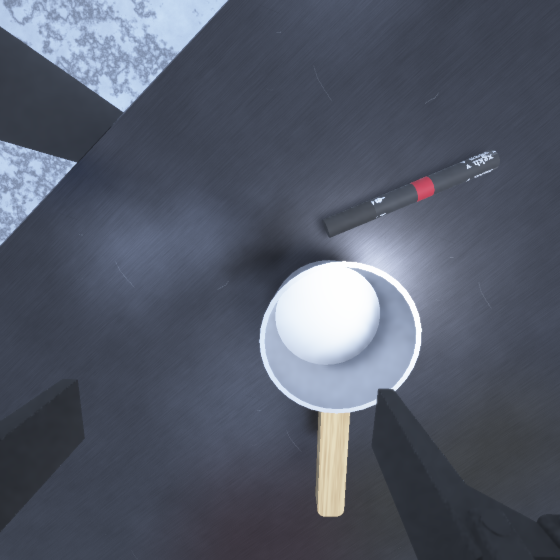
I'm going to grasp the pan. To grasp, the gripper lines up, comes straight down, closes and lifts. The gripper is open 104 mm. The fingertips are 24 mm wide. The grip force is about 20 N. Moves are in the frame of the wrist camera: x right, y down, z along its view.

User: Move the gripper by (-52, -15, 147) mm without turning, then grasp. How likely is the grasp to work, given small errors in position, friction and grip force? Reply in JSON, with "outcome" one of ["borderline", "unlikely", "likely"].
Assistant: {"outcome": "unlikely"}

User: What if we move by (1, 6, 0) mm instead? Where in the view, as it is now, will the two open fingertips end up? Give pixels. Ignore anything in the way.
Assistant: (83, 426) and (376, 435)

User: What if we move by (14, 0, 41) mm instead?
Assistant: (167, 372) and (376, 378)
